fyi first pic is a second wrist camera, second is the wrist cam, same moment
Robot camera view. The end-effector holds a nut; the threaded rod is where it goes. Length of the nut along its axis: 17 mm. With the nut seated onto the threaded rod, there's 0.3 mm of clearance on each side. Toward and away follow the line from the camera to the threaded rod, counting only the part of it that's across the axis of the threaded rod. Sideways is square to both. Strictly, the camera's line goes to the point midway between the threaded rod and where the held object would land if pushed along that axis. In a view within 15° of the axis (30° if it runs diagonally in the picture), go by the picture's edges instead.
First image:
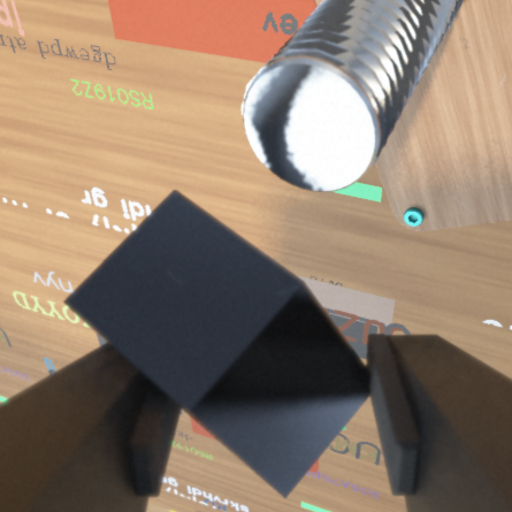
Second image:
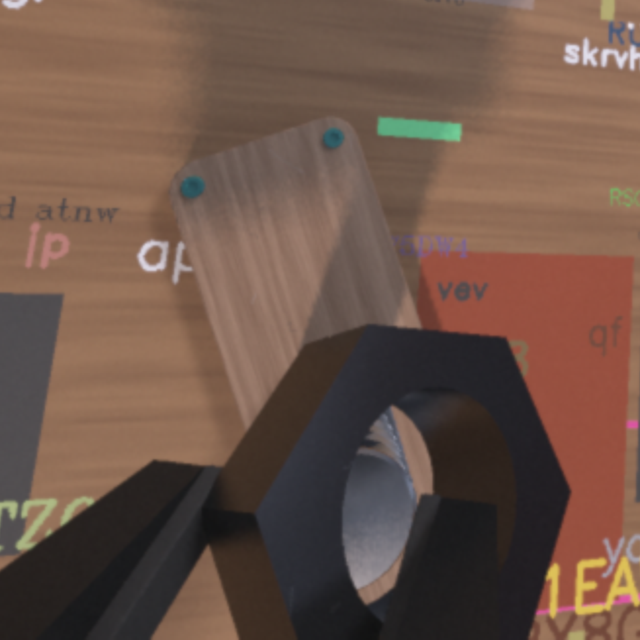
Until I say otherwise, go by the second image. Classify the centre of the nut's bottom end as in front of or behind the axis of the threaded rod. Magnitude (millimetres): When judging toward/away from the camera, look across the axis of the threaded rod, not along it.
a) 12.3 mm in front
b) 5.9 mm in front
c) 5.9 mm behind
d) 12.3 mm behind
a

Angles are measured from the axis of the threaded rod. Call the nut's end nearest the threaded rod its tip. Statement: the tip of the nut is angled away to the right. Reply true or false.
false

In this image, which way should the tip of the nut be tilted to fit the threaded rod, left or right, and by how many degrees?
Right, 25 degrees

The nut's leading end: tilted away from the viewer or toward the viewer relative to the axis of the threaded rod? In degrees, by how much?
away, 17°

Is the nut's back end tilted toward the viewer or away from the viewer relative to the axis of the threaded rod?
toward

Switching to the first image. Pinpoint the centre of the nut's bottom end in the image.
(262, 295)

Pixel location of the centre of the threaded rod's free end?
(307, 131)

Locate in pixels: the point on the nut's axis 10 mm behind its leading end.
(209, 354)

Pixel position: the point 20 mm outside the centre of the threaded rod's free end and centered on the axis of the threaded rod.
(245, 217)

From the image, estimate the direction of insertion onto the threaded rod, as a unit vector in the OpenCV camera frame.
[0.37, -0.67, 0.65]

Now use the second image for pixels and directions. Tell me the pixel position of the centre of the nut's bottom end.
(359, 497)

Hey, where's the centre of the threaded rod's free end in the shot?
(349, 522)

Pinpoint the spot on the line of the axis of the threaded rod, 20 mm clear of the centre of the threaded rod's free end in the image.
(358, 617)

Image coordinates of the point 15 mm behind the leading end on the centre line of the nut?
(426, 500)

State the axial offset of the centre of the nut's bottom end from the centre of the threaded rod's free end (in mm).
19.2 mm

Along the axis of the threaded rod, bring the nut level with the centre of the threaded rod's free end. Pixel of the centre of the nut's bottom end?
(350, 429)

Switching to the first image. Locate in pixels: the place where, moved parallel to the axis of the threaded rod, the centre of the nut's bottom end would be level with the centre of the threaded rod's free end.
(314, 210)
